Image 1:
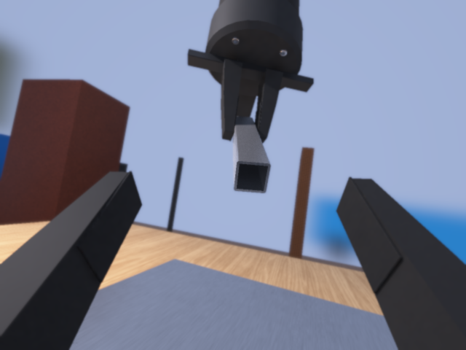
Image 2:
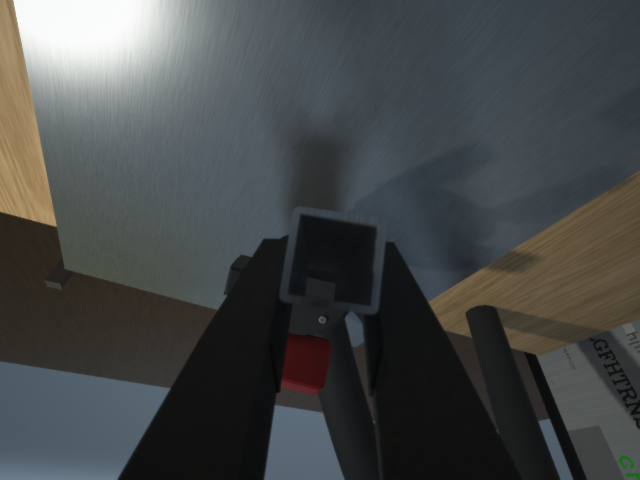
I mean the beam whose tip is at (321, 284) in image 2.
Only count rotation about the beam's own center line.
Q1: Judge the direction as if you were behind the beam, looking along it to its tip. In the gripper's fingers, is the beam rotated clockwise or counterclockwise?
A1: Clockwise

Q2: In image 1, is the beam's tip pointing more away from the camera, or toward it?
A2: Toward

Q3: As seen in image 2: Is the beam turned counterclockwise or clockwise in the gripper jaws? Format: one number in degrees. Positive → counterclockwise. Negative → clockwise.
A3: -6

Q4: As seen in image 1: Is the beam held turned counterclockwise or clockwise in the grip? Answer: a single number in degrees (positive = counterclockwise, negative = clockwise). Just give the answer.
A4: +6

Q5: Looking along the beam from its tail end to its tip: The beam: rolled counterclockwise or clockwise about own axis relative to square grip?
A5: Clockwise
